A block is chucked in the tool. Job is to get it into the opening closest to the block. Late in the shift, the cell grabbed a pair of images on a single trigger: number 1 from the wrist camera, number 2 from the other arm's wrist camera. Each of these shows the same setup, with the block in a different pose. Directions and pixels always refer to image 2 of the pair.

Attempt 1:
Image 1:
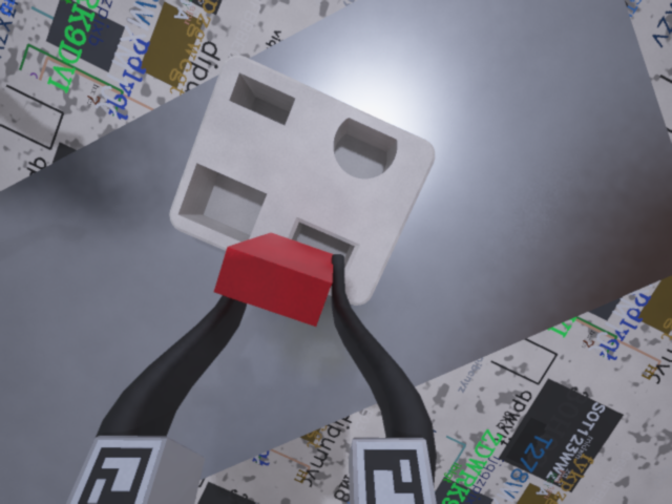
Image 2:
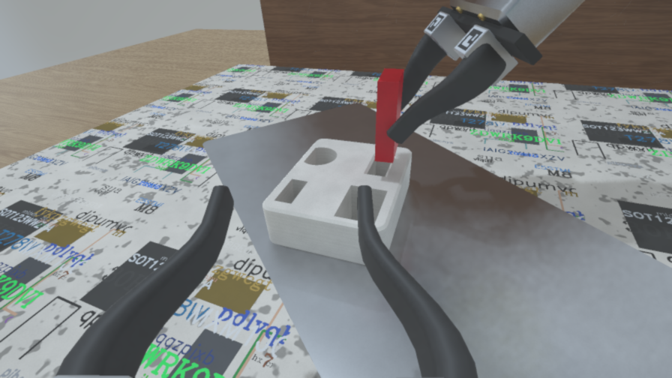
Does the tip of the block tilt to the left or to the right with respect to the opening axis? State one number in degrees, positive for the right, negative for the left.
-0.7

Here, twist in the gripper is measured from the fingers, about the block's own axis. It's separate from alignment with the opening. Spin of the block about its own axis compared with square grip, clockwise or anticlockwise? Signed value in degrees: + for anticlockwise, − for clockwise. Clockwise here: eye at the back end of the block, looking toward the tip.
-19.5

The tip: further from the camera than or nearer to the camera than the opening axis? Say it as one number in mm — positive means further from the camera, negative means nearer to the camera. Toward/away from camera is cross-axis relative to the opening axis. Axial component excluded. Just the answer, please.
-9.6

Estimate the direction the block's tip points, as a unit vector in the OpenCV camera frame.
[0.04, 0.82, 0.57]

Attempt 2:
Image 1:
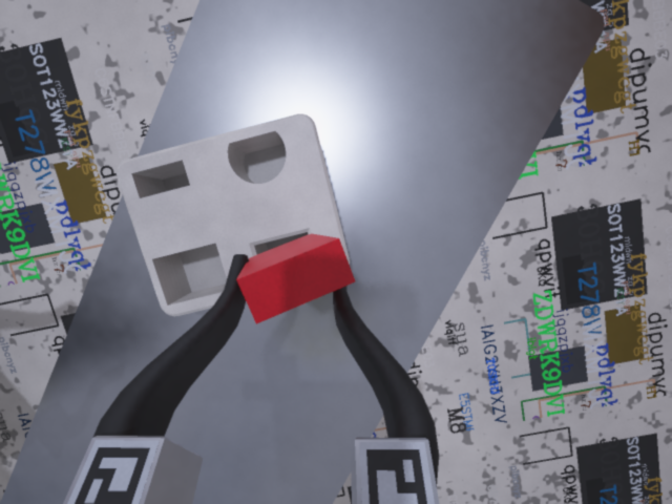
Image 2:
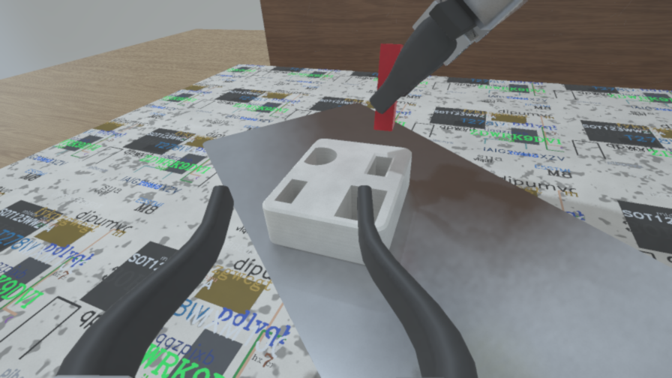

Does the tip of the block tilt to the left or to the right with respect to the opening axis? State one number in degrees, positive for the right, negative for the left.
-3.2

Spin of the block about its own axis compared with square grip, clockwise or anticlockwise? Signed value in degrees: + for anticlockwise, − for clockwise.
20.8

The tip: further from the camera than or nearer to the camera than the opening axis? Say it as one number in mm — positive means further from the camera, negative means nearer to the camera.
5.9

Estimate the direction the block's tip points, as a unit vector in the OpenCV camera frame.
[-0.03, 0.91, 0.40]

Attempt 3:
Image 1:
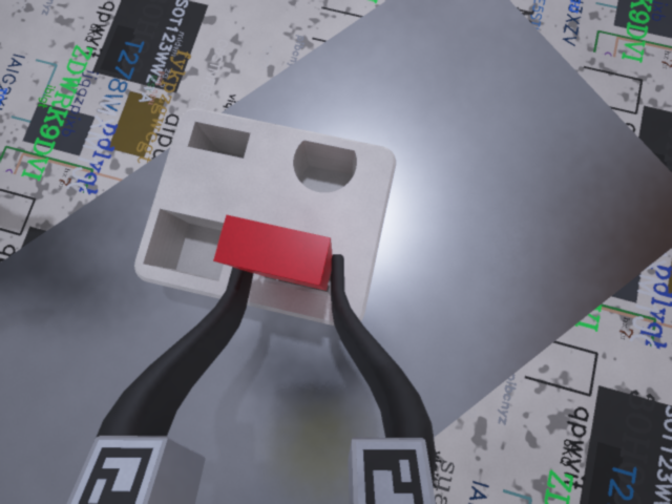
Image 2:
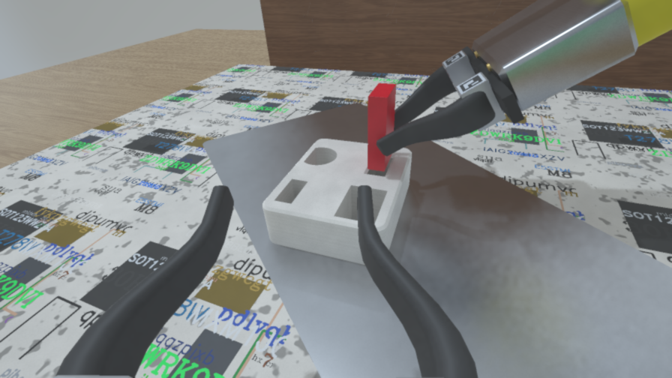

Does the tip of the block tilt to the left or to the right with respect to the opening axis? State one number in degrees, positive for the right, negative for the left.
0.0

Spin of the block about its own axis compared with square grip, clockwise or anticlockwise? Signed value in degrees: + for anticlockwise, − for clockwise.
-12.9

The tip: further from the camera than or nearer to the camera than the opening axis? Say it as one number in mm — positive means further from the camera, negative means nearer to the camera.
0.0

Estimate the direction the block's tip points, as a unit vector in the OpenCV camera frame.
[0.05, 0.82, 0.57]

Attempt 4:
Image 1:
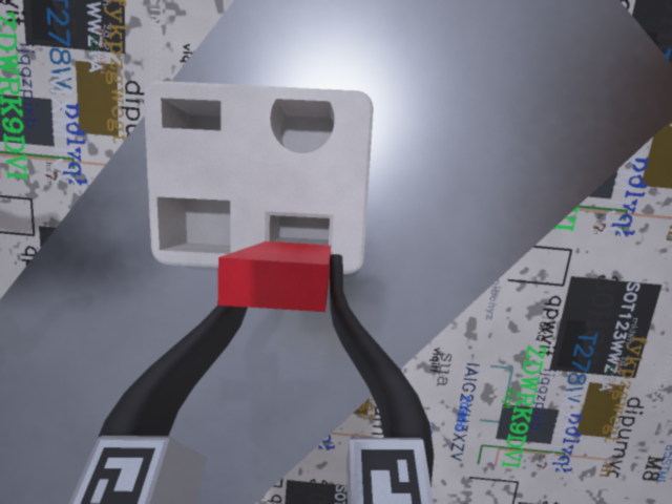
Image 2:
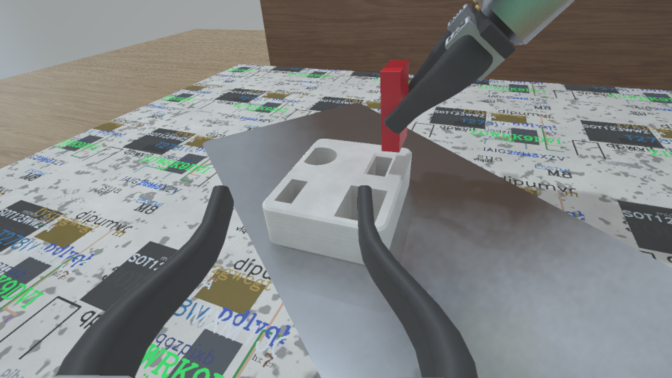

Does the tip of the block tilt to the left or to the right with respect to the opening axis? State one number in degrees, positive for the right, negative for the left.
2.6

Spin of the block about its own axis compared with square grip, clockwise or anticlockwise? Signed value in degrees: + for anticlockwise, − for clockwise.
-3.8

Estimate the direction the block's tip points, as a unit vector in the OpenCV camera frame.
[0.09, 0.83, 0.56]
